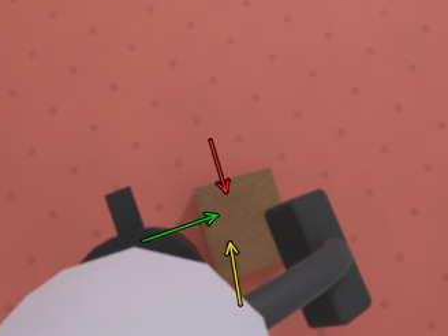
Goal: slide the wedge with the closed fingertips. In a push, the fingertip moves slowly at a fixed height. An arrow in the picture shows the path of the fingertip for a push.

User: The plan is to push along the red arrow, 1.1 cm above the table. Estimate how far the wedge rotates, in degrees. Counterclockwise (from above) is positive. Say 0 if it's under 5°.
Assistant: 0
